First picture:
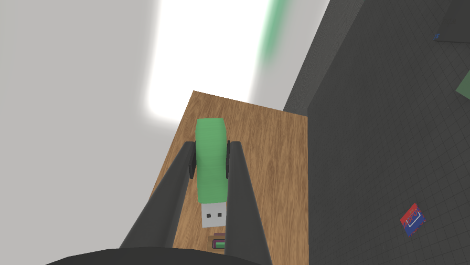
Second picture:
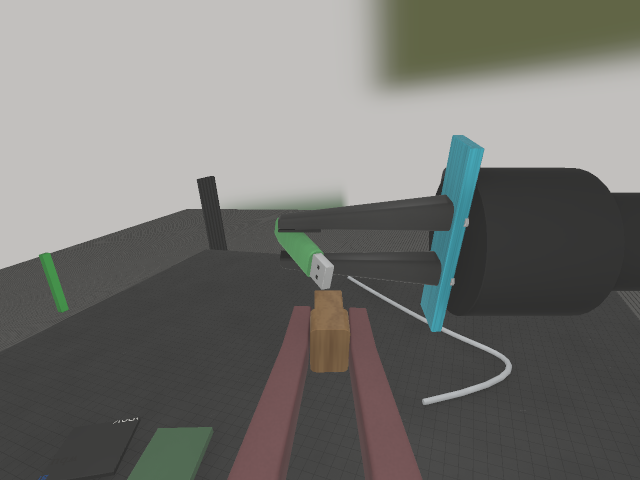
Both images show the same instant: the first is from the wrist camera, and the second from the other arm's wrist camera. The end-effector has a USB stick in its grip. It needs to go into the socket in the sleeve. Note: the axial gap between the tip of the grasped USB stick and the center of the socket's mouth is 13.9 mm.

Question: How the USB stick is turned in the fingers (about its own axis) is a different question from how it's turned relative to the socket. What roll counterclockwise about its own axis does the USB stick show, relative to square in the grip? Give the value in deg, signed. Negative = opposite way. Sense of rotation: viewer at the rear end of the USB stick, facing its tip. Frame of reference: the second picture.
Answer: +8.5

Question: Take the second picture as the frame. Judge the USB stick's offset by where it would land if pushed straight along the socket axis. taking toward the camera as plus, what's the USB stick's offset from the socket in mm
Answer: +4.8 mm

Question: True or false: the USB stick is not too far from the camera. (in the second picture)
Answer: True

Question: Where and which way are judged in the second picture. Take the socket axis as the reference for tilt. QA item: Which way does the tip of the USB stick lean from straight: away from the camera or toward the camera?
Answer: The tip leans 3.8° away from the camera.

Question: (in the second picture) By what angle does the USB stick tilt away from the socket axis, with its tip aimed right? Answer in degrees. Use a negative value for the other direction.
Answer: +28.1

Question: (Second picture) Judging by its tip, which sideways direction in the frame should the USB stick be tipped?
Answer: Left

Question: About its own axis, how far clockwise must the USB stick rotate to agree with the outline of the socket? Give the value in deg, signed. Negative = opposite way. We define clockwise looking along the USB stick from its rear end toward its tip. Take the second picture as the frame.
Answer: +9.0

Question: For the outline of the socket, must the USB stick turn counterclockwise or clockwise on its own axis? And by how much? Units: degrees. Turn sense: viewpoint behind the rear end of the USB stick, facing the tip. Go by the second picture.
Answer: 9.0° clockwise
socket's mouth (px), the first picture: [225, 243]
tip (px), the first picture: [214, 225]
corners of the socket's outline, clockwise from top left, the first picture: [213, 239], [237, 239], [236, 247], [212, 247]
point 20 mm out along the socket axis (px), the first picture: [223, 215]
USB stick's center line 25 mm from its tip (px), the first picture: [212, 174]
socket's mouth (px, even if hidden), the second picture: [327, 307]
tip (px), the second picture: [328, 278]
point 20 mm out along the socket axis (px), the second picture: [326, 278]
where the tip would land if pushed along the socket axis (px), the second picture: [329, 298]
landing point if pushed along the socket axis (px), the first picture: [215, 244]
